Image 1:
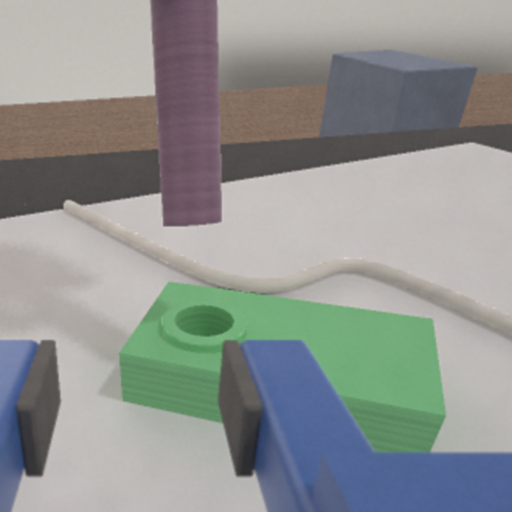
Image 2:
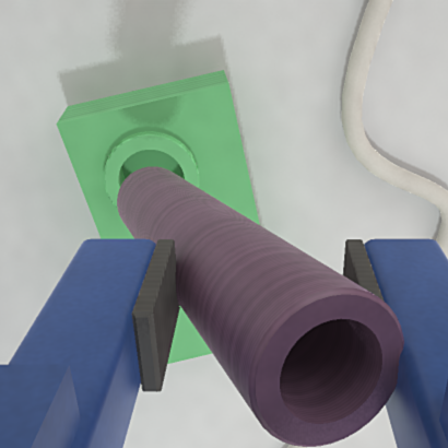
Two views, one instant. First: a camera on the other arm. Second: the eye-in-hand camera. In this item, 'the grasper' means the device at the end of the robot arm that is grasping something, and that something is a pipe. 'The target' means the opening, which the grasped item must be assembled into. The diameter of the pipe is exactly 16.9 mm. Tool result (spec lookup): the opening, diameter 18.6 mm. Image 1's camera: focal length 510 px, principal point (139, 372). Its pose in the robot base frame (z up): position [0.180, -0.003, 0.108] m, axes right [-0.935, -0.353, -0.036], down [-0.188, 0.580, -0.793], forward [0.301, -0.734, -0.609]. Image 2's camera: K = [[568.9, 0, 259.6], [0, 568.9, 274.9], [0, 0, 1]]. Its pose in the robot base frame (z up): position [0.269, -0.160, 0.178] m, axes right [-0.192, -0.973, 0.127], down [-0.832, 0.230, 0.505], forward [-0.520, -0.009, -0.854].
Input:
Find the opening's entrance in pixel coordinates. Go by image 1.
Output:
(204, 320)
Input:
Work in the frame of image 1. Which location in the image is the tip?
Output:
(192, 223)
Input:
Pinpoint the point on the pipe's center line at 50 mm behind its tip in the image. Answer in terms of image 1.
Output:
(184, 19)
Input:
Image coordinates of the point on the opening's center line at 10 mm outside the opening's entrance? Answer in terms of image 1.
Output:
(205, 291)
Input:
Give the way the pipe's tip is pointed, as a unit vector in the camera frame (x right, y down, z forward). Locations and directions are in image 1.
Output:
[0.08, 0.94, 0.33]
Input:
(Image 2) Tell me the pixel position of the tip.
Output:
(153, 202)
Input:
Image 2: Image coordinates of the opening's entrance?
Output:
(152, 181)
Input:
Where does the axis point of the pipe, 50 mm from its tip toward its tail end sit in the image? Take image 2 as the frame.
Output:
(214, 259)
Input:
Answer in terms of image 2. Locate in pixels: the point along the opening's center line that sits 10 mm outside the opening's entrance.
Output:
(150, 194)
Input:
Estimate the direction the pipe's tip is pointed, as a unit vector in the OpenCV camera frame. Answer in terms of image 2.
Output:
[-0.36, -0.29, 0.89]
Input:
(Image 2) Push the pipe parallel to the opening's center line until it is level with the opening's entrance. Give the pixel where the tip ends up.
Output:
(156, 160)
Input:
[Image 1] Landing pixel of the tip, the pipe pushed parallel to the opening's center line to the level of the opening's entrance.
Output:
(189, 312)
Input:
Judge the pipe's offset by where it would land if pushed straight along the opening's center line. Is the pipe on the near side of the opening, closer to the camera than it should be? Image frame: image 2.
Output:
Yes
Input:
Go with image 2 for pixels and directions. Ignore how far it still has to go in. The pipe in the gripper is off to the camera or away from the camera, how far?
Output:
To the camera, 6.2 mm.
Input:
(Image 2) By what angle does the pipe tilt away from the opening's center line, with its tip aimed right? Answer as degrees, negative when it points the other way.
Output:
-12
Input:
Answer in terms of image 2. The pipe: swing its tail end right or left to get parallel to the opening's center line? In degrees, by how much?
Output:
left, 12 degrees
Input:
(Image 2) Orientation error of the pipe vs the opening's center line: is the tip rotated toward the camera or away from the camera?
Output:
away
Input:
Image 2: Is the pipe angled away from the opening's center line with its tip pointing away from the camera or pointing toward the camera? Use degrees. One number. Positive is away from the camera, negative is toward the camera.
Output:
14
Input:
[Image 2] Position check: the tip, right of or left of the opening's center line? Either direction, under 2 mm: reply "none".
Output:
none
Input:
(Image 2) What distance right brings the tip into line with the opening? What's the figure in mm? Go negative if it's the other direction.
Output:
-0.8
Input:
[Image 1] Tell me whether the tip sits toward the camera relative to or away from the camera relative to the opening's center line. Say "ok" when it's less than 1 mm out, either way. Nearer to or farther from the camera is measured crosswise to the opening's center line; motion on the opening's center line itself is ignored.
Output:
away
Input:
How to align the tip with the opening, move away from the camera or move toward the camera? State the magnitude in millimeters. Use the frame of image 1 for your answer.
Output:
toward, 4.3 mm
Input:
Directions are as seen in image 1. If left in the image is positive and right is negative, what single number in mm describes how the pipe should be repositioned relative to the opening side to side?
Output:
-4.6 mm
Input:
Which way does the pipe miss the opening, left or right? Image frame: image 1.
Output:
left
